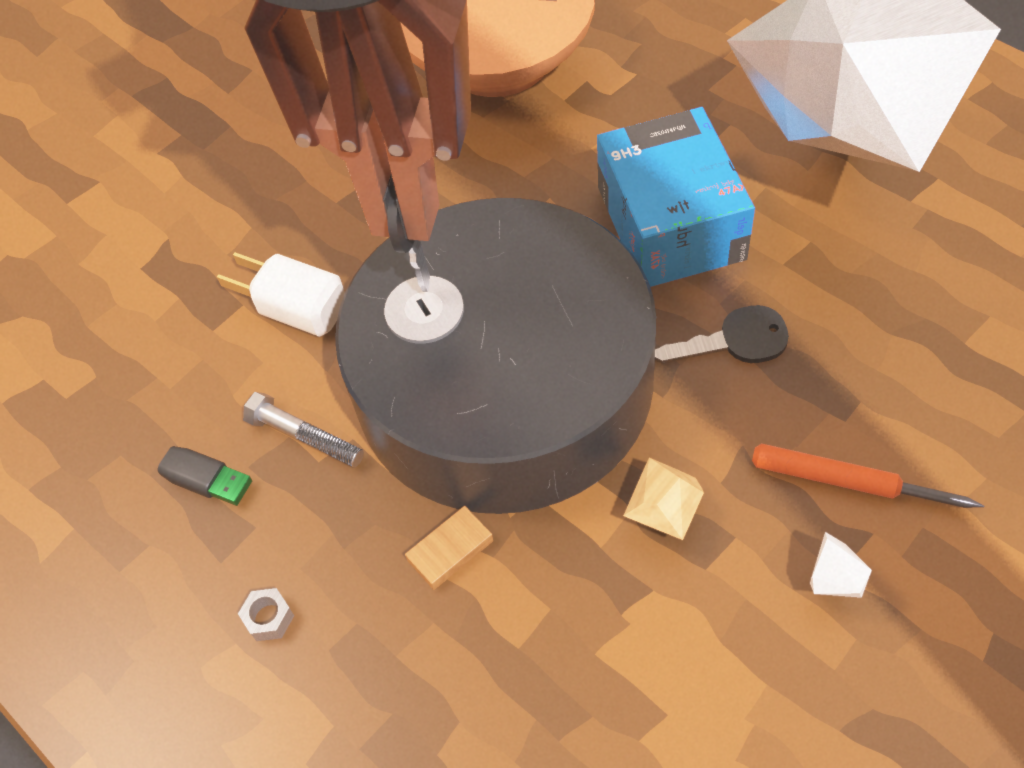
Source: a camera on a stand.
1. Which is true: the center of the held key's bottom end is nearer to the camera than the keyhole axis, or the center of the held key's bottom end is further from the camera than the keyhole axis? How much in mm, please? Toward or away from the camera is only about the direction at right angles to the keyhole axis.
3.6 mm further
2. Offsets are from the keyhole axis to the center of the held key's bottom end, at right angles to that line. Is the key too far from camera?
Yes
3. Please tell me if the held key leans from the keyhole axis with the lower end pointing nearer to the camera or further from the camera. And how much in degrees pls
2° nearer
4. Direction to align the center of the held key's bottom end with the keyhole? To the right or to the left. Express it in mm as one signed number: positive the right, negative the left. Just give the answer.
-2.4
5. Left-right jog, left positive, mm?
2.4 mm
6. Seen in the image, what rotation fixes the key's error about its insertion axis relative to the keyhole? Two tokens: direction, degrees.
anticlockwise 40
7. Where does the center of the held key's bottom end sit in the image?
(425, 289)
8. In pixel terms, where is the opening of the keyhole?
(423, 307)
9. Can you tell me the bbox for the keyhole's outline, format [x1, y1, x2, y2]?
[415, 298, 431, 317]
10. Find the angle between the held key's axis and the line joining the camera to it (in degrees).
40
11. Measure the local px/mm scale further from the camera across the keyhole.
2.1
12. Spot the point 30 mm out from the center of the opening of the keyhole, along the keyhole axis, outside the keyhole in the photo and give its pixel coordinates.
(411, 258)
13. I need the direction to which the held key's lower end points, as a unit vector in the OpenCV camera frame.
[0.11, 0.55, 0.83]
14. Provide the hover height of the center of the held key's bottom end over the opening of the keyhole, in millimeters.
6.0
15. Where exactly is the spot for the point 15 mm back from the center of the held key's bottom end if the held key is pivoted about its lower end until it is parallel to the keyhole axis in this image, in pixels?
(419, 264)
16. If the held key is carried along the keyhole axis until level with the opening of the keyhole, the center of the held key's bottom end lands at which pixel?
(428, 298)
